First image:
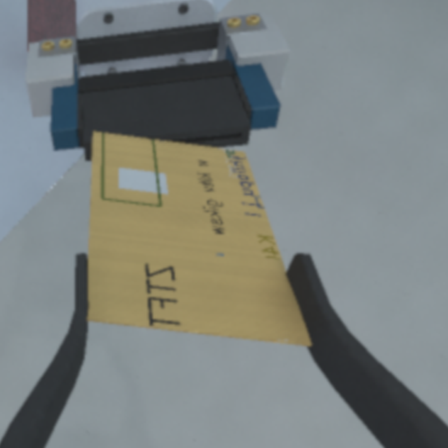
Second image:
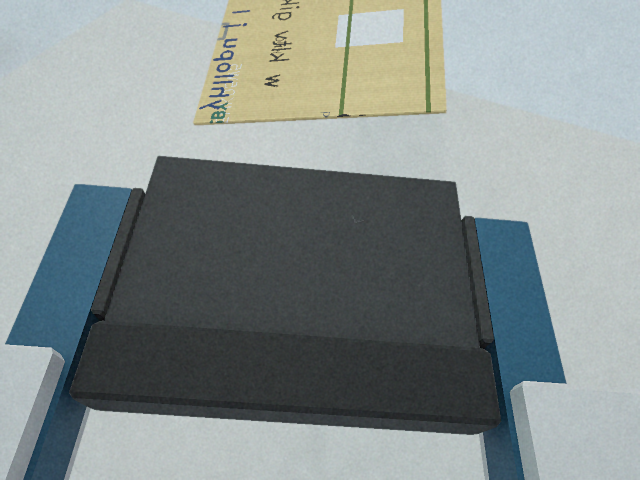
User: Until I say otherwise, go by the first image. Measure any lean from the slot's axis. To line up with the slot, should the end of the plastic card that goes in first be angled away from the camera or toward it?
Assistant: toward
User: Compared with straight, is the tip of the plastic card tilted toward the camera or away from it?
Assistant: The tip is tilted 5.2° away from the camera.
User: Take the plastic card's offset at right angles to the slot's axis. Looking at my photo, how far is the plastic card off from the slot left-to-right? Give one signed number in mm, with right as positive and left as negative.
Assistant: +1.3 mm
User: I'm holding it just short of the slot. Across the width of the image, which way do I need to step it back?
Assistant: To the left.
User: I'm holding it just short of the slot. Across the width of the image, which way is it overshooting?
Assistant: To the right.
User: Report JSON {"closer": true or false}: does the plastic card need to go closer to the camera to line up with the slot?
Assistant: {"closer": false}
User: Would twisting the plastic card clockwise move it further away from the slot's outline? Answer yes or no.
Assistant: Yes
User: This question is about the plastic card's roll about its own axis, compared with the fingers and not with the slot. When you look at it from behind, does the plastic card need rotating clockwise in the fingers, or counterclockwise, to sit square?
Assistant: counterclockwise
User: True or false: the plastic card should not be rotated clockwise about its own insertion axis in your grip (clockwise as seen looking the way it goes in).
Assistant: True
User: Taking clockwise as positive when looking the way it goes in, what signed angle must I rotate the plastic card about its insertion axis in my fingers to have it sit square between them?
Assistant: -6.7°
